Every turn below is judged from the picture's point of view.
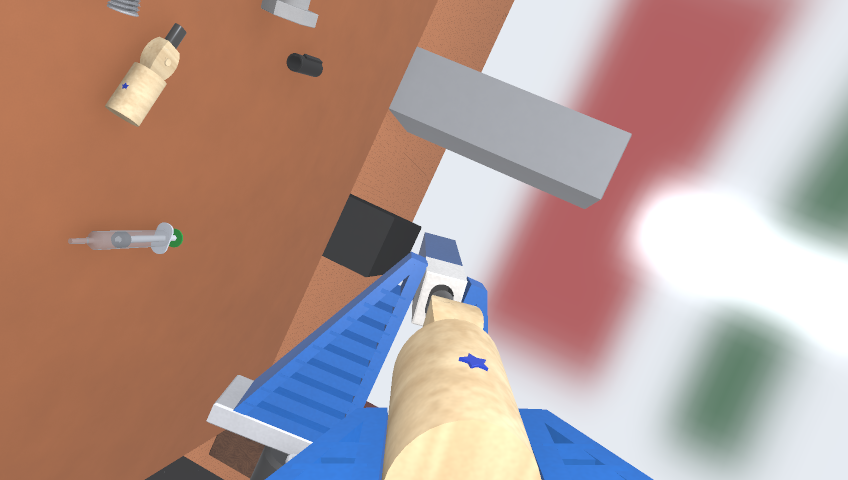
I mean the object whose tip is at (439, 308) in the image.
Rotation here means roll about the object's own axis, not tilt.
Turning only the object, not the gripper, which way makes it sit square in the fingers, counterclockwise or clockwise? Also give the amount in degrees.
15° counterclockwise
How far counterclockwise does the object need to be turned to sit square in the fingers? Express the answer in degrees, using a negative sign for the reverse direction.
15
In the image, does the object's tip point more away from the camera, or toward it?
Away
